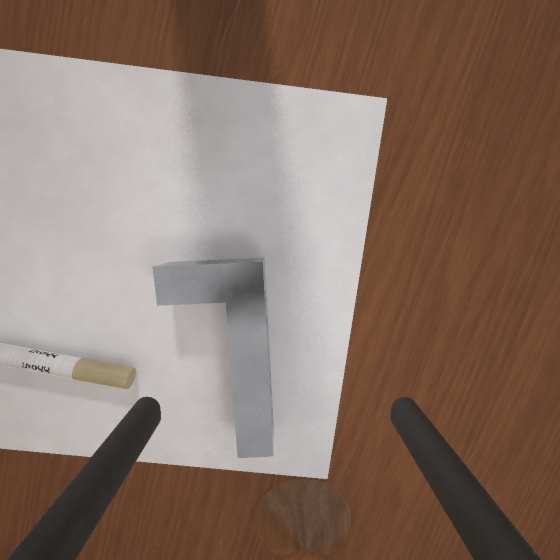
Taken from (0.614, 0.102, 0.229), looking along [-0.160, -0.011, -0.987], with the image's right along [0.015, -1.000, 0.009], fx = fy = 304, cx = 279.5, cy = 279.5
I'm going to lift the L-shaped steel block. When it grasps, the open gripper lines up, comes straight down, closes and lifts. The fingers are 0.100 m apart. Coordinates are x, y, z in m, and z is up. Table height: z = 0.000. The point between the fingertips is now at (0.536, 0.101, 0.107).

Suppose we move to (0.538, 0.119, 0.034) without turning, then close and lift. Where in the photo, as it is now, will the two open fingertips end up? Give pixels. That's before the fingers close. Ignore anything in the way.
(174, 345) and (323, 345)

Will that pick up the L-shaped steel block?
No

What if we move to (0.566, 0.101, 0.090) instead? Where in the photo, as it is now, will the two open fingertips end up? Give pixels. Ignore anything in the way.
(171, 332) and (381, 333)

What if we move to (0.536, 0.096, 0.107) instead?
(173, 412) and (402, 412)

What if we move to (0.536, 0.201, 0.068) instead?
(8, 369) and (188, 369)

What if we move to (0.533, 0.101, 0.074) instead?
(184, 382) and (367, 382)

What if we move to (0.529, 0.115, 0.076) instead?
(157, 389) and (343, 389)

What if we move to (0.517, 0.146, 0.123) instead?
(31, 481) and (287, 480)

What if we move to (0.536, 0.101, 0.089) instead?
(175, 390) and (377, 390)

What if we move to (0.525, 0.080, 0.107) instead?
(211, 437) and (437, 437)
